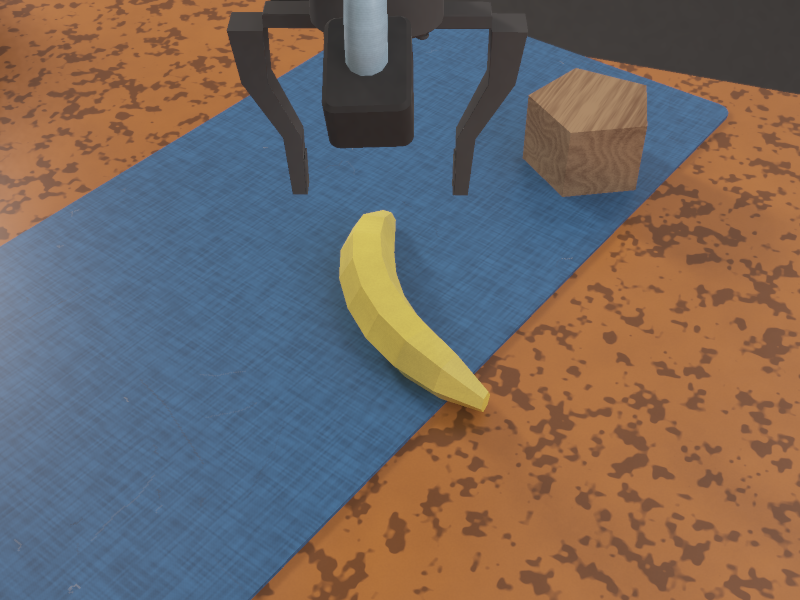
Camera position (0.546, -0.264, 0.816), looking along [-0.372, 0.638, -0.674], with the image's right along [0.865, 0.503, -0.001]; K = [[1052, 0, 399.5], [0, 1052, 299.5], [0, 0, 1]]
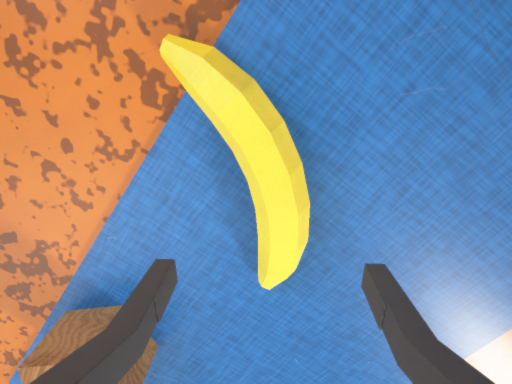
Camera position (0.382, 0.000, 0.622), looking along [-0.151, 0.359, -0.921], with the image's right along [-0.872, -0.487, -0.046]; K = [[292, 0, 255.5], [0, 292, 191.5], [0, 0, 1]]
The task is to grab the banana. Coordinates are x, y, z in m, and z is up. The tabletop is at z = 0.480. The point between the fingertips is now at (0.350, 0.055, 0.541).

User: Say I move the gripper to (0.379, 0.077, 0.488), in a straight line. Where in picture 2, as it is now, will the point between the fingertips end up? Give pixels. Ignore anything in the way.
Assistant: (200, 213)

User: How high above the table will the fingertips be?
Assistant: 0.008 m

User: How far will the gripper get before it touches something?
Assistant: About 0.046 m
